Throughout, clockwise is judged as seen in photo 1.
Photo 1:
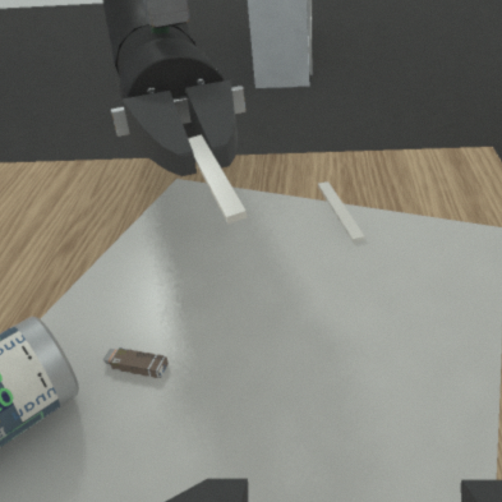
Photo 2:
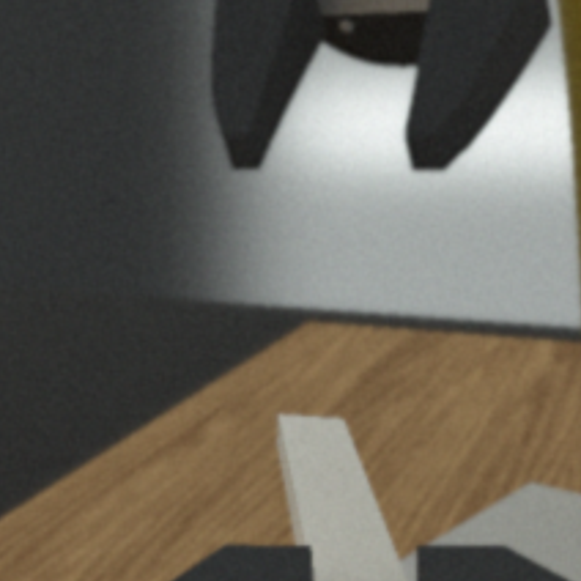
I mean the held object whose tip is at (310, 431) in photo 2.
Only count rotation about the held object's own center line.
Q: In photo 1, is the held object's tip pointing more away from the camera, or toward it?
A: toward
